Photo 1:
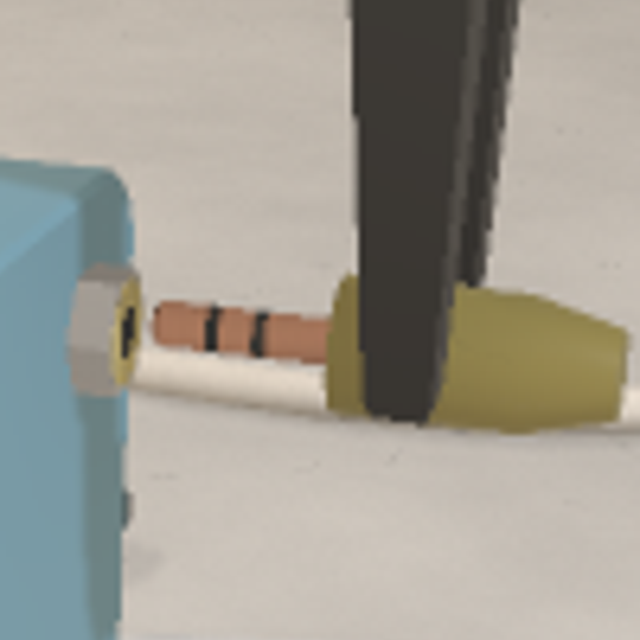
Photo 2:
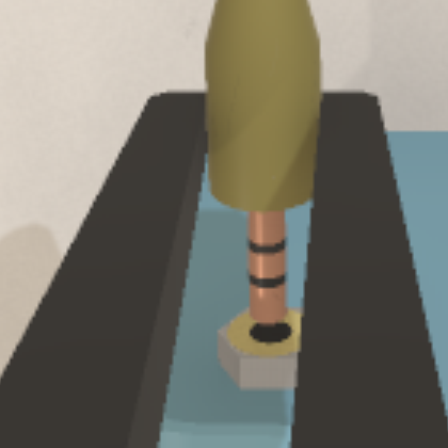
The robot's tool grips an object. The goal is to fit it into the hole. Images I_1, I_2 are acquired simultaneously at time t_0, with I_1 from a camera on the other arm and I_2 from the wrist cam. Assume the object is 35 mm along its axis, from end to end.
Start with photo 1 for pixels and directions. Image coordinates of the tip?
(155,322)

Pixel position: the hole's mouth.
(127,332)

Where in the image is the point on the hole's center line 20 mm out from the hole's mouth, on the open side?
(390,362)

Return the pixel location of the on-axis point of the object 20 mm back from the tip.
(420,352)

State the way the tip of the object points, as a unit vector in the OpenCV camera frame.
[-0.95, -0.11, 0.29]

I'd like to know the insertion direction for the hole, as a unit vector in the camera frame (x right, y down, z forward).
[-0.95, -0.11, 0.29]

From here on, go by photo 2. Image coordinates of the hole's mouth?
(270,331)

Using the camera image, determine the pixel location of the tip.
(268,317)

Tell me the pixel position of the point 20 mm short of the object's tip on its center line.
(264,124)

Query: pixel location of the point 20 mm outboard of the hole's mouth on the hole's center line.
(266,140)

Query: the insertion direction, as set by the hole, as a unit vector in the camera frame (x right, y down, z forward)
[0.00, 0.95, 0.31]

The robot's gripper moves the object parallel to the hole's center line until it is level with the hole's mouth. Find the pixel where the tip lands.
(269,337)

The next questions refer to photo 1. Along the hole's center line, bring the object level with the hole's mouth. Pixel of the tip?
(127,319)

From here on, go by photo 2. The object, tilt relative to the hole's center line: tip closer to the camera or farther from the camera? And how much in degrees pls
0°

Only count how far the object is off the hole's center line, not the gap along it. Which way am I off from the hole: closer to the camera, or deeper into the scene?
Closer to the camera.

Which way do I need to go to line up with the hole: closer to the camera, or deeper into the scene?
Deeper into the scene.

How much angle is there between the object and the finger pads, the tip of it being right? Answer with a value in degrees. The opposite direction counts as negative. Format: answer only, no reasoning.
0
